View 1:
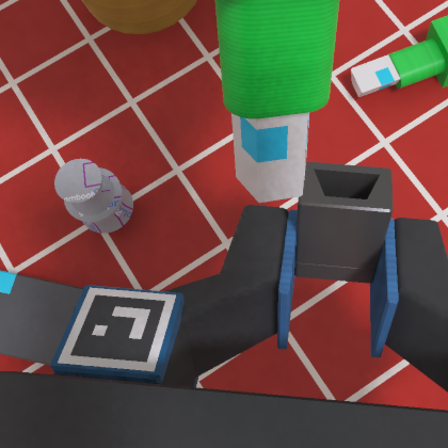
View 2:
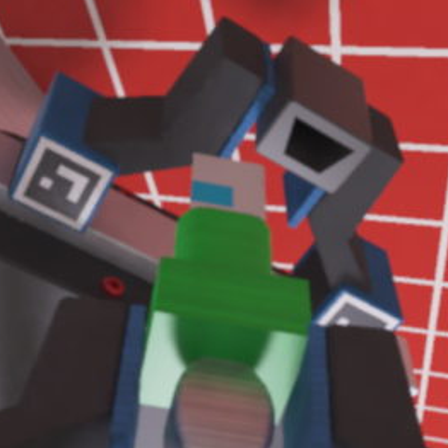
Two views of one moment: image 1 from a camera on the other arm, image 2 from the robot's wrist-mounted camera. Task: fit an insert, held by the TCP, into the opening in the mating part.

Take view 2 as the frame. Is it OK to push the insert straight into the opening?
Not yet. Twist the insert 20° clockwise, as seen from its back end. Shift the insert 15.6 mm to the right. Then push it straight in.

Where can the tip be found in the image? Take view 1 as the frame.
(275, 186)

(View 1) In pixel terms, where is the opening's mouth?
(346, 184)

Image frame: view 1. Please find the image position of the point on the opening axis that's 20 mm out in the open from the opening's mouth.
(360, 94)

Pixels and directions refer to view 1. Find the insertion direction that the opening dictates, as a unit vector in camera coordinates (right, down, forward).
[-0.04, 0.56, 0.83]

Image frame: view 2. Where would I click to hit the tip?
(224, 175)

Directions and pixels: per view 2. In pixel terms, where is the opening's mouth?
(313, 149)

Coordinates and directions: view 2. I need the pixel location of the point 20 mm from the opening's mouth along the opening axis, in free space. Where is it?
(317, 216)

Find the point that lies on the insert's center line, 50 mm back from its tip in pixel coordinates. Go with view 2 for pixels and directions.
(219, 373)

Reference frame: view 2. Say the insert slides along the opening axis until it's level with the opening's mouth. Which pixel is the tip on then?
(226, 154)

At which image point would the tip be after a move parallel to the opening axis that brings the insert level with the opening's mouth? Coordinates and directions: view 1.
(275, 213)
